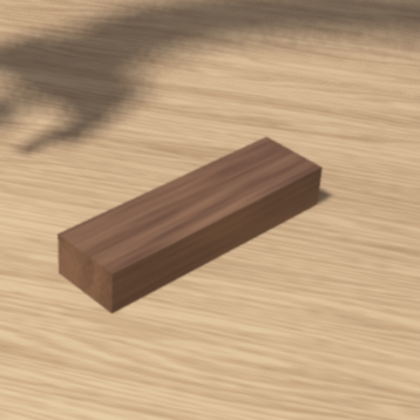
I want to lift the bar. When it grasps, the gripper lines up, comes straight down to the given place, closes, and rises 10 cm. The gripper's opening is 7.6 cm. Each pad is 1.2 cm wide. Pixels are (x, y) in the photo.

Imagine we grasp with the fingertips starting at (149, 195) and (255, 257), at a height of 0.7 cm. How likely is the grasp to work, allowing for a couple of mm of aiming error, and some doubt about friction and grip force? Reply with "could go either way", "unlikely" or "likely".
likely
